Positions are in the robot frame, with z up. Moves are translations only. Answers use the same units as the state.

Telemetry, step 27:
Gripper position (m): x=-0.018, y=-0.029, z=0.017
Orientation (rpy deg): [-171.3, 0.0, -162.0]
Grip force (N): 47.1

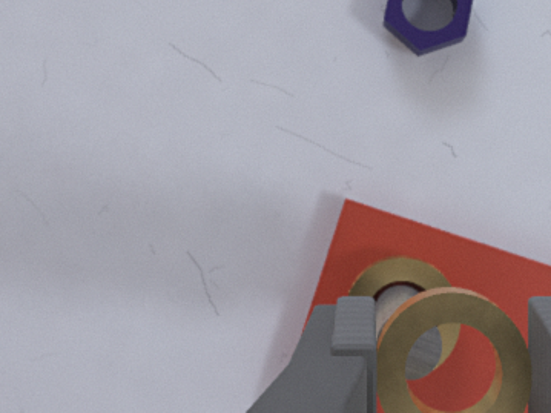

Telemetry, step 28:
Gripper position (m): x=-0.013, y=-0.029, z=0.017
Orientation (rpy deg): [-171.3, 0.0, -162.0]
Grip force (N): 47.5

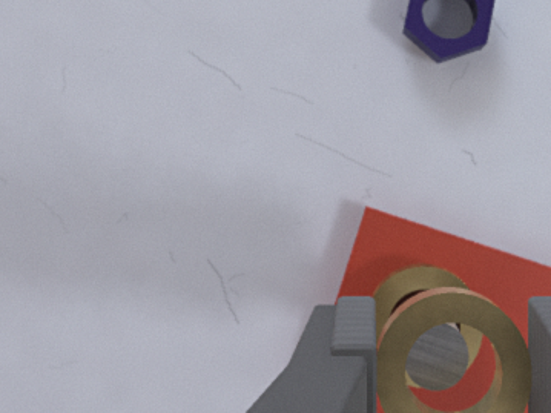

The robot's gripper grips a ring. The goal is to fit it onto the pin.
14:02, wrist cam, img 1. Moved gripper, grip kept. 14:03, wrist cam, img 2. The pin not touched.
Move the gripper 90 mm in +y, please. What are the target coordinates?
x=-0.013, y=0.061, z=0.017
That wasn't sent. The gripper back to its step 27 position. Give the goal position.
x=-0.018, y=-0.029, z=0.017
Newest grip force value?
47.5 N
